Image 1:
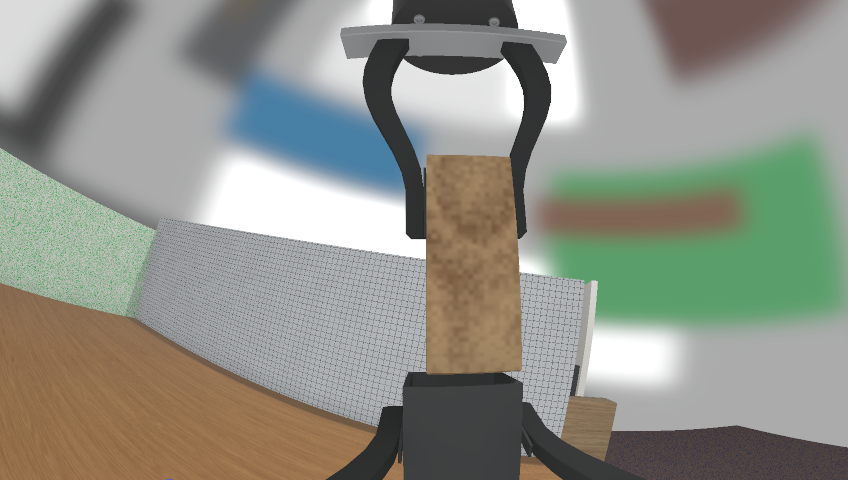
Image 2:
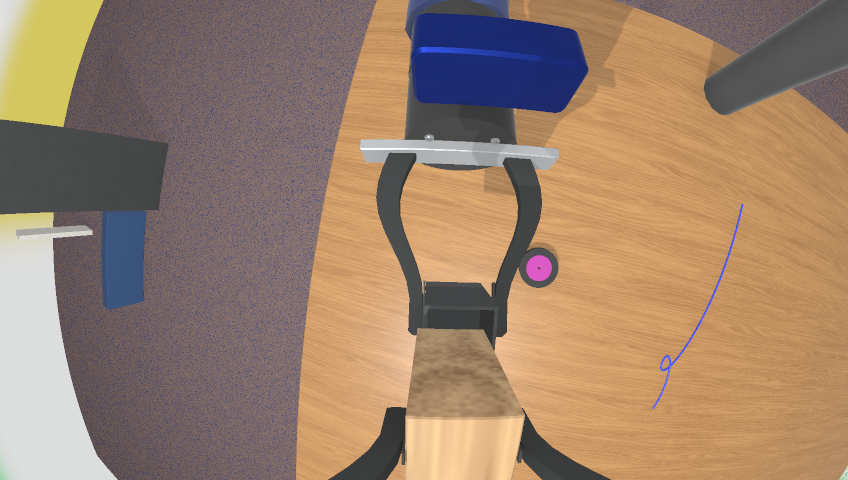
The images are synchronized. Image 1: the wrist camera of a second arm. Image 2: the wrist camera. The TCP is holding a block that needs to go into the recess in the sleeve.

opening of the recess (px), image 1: x=457, y=377
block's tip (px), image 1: x=468, y=367
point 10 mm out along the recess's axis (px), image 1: x=457, y=347
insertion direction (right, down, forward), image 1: [0.00, 0.96, -0.27]
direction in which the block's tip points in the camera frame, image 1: [0.00, 0.97, -0.25]
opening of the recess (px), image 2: x=459, y=341
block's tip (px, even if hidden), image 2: x=449, y=359
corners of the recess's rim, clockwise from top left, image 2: x=427, y=308, x=494, y=310, x=489, y=370, x=425, y=369
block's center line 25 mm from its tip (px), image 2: x=452, y=384
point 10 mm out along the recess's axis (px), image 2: x=461, y=349
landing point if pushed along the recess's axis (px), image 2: x=448, y=356
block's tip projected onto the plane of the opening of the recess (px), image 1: x=468, y=374
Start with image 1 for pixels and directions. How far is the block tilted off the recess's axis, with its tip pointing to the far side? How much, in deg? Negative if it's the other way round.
1
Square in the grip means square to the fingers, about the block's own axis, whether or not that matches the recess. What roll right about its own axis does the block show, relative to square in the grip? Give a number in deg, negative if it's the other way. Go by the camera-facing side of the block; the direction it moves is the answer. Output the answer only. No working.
0
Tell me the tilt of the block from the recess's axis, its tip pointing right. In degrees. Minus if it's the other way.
0
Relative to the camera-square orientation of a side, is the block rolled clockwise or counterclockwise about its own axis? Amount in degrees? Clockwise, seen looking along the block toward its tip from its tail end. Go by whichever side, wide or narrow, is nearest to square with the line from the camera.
8° counterclockwise
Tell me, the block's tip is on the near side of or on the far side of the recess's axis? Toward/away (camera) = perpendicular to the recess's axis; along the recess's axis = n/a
far side
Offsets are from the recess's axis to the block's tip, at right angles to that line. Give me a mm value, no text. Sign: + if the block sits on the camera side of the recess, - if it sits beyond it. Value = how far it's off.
-8
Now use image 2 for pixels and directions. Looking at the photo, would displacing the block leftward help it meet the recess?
No
